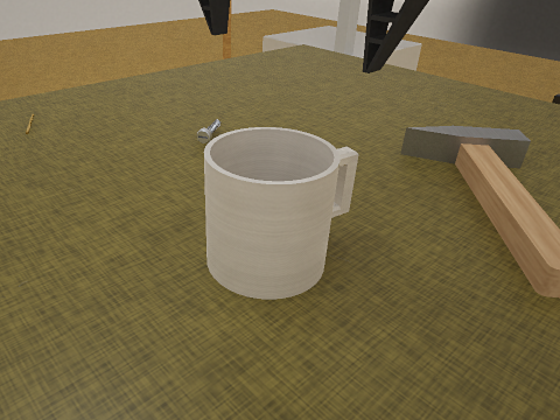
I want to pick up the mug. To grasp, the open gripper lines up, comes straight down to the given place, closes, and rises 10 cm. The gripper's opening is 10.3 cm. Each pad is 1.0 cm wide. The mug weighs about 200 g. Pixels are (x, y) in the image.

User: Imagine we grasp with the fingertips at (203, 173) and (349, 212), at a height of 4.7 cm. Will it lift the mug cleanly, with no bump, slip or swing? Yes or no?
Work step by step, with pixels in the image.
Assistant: Way in: clear.
The fingers overlap it by 3.2 cm from their tips.
Width at the pads: 7.9 cm
Once gripped, the pads press on it about 10° from head-on.
Weight: about 200 g
Center of mass: (275, 215), 0.5 cm horizontally from the middle of where it's gripped
The pads can hold that.
Answer: Yes
